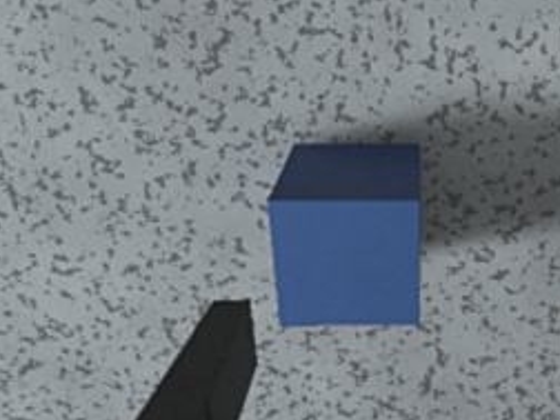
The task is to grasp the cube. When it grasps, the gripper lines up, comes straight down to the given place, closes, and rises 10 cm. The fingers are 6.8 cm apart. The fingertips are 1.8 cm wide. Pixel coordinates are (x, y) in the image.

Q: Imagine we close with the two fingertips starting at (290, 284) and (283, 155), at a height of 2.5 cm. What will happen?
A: It's held firmly, and lifts cleanly.
